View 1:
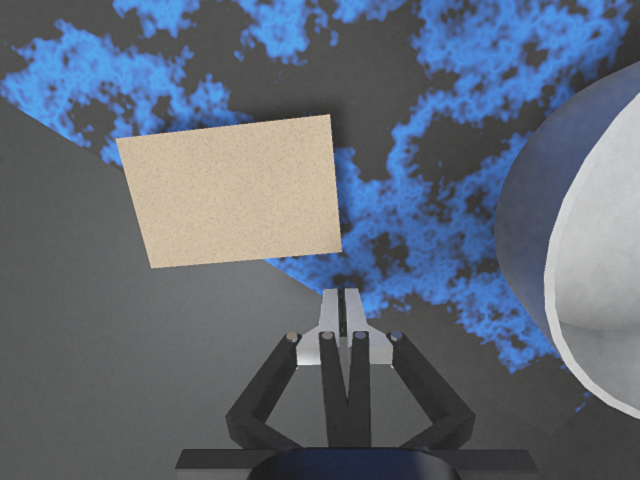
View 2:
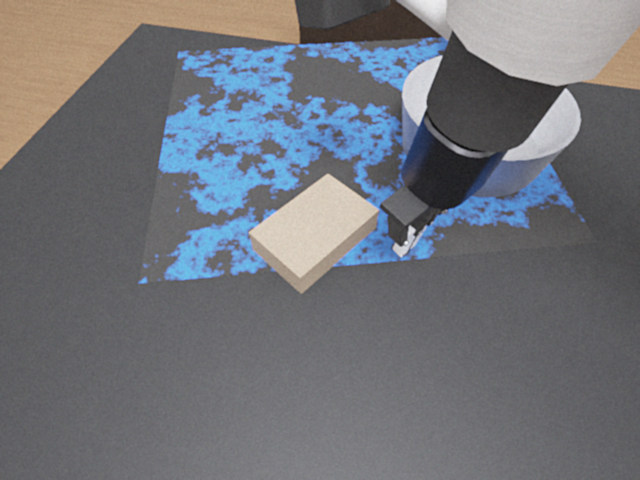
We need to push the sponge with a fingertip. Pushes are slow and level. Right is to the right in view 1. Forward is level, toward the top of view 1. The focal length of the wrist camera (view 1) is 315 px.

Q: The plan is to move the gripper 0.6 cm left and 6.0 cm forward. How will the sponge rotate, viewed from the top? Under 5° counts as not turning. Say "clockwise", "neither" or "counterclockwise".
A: counterclockwise

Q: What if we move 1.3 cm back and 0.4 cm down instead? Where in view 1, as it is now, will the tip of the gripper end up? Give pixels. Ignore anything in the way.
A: (340, 313)
